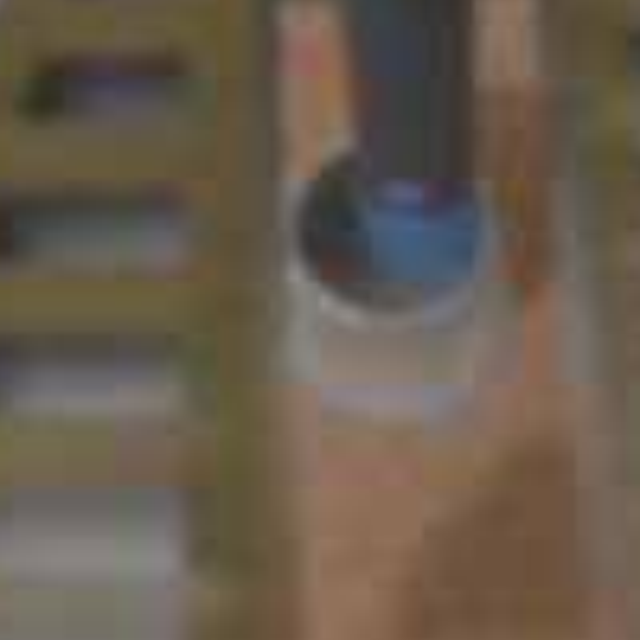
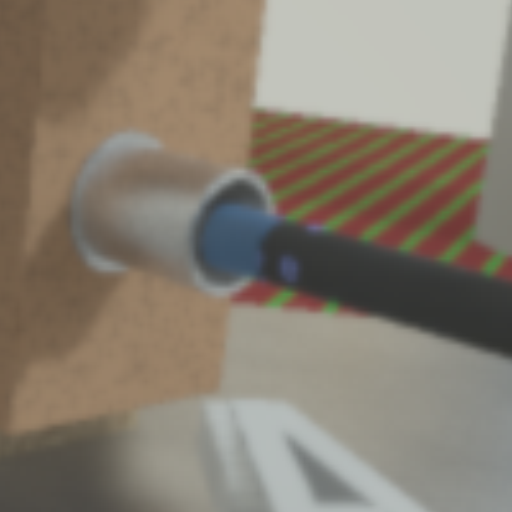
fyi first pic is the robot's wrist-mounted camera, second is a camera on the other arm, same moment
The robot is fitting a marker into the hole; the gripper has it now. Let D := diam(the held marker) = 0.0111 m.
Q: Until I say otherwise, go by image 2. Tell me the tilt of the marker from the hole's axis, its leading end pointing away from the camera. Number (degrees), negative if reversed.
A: 0
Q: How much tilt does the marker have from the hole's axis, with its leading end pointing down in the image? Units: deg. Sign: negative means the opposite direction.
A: 0
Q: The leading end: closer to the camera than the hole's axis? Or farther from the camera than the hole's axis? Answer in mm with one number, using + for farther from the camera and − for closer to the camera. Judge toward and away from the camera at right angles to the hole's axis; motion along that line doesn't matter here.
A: -3.0
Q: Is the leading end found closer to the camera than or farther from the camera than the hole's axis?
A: Closer
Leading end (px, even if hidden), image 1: (419, 222)
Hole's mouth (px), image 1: (387, 223)
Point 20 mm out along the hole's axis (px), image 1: (379, 140)
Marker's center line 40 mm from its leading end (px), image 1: (408, 39)
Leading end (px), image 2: (220, 234)
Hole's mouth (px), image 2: (232, 233)
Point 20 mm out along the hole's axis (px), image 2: (324, 260)
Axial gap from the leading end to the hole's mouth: 0.2 mm
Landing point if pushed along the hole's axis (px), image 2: (220, 234)
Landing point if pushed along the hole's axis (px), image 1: (419, 222)
